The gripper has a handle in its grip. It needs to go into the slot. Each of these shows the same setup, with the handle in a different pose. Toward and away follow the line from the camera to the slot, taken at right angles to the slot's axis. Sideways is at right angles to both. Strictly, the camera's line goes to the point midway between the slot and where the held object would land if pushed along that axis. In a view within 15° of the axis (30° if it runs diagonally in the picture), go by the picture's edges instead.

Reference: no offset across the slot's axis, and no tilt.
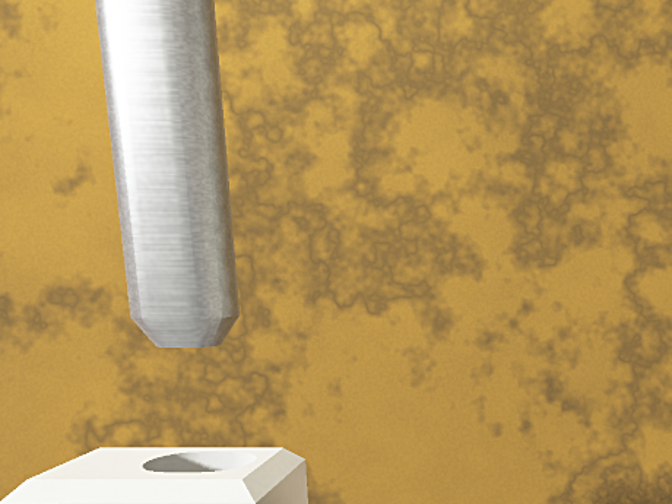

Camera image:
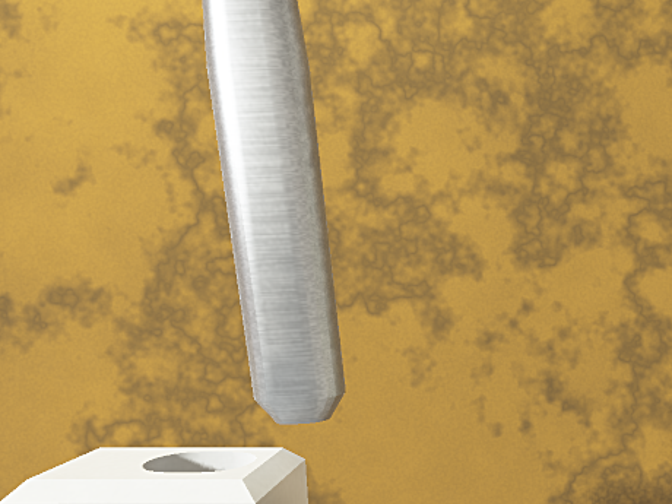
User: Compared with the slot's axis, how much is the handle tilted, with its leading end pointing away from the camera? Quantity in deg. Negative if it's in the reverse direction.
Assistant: 0
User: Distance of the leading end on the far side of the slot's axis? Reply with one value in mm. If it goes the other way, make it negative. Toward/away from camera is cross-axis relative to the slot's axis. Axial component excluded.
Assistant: 7.0
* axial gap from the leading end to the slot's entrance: 3.5 mm

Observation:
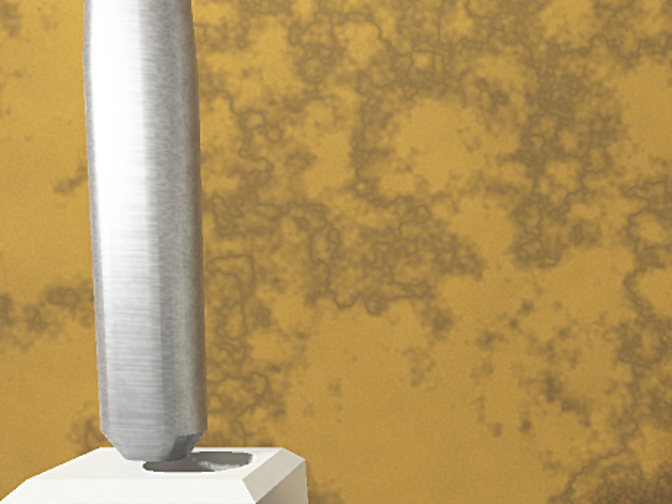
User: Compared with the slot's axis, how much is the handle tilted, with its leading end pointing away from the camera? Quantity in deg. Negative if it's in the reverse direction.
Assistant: -2
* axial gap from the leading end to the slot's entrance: 0.8 mm

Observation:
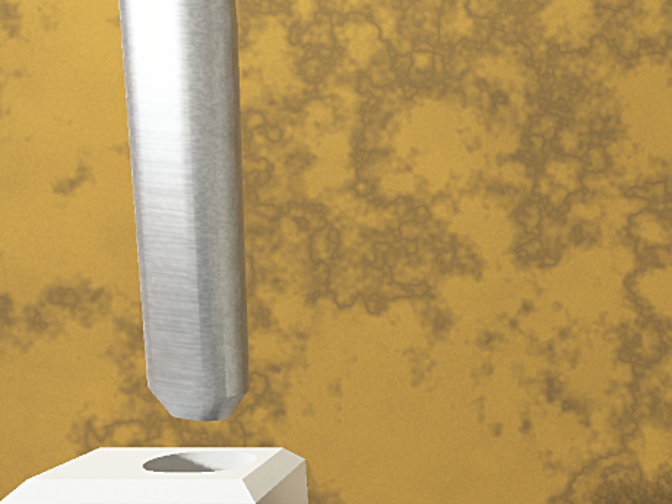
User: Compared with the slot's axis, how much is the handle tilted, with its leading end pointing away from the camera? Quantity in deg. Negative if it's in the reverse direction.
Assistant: 6
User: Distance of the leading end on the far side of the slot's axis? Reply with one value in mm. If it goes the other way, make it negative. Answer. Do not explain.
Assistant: 1.9
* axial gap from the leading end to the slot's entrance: 6.5 mm

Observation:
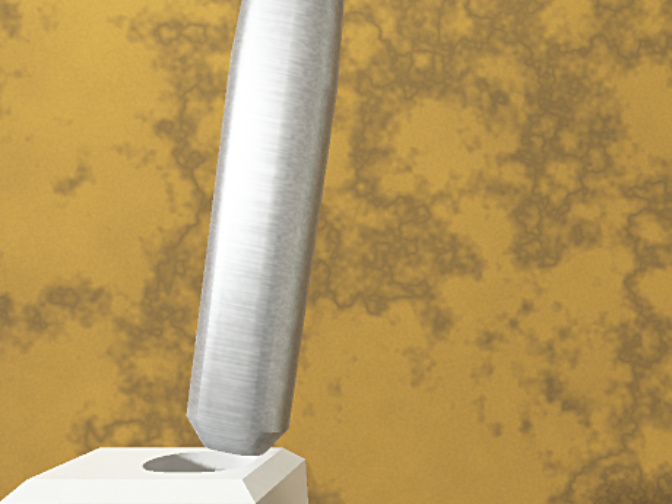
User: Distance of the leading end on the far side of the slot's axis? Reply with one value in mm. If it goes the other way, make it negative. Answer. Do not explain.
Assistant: -2.3
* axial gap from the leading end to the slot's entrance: 1.9 mm

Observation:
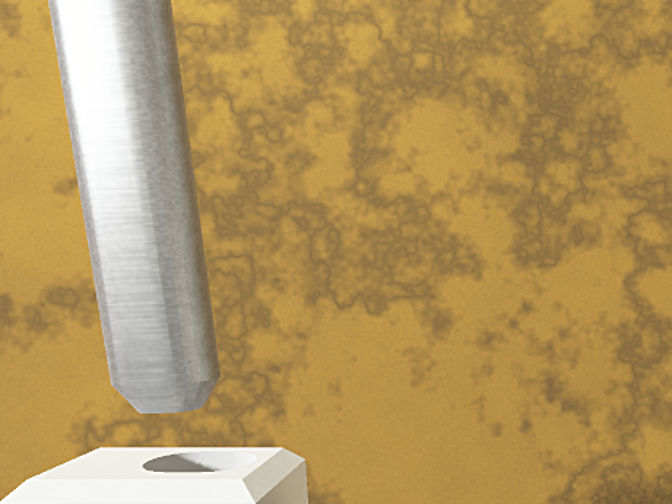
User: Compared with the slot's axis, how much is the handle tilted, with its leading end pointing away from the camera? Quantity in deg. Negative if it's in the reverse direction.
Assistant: -1
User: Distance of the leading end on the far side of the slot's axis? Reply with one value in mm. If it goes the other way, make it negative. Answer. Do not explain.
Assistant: -1.6
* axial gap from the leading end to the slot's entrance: 8.2 mm

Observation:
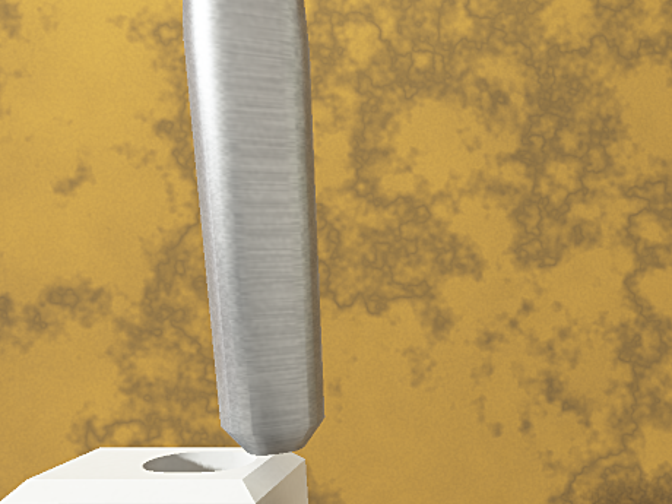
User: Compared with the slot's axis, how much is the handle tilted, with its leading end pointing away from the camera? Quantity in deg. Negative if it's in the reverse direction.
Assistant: 9
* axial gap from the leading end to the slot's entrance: 2.2 mm

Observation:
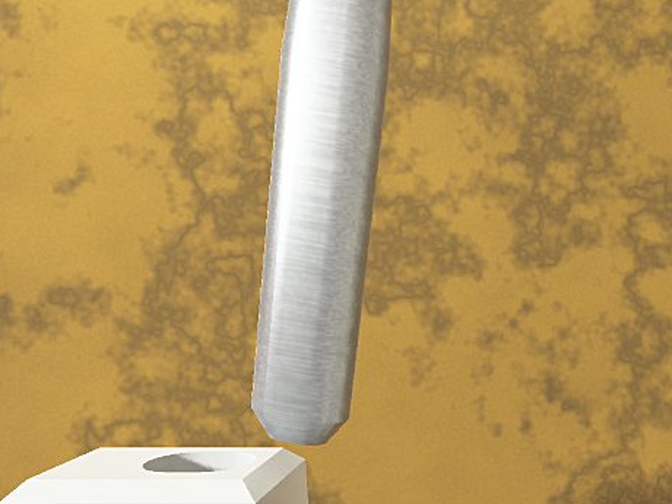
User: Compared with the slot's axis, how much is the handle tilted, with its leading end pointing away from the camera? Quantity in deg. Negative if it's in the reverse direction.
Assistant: 4
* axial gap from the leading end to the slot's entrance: 2.7 mm
